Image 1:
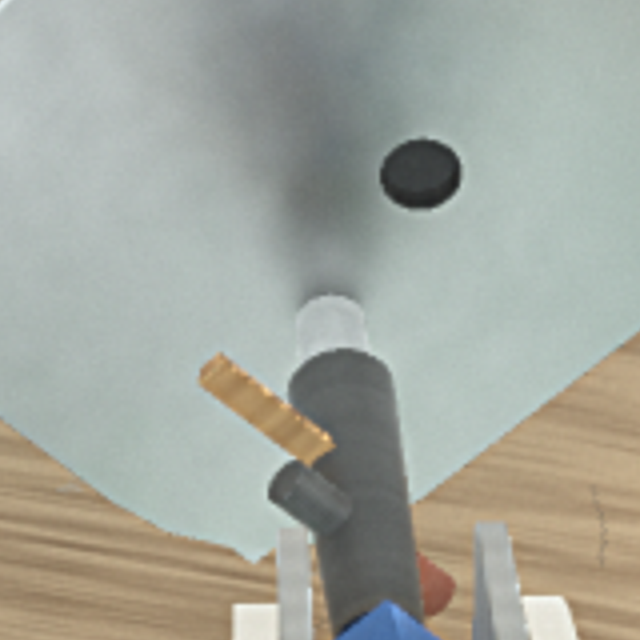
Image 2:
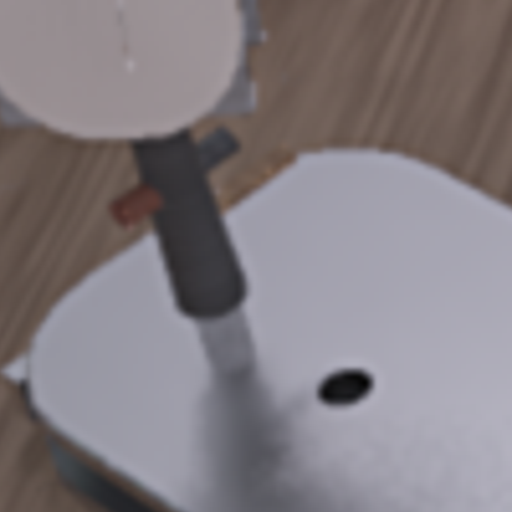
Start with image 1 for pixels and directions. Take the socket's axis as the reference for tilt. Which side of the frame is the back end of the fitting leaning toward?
Right

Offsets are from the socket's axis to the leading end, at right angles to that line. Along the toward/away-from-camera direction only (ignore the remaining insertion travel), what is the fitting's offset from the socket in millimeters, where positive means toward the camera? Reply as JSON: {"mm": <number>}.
{"mm": -11.5}

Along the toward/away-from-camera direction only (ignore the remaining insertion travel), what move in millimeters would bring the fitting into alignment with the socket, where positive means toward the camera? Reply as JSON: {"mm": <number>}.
{"mm": 11.5}

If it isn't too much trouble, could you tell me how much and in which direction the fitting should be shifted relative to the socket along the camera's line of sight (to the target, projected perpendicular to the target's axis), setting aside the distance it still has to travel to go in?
11.5 mm toward the camera

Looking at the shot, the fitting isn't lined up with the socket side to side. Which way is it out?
Left
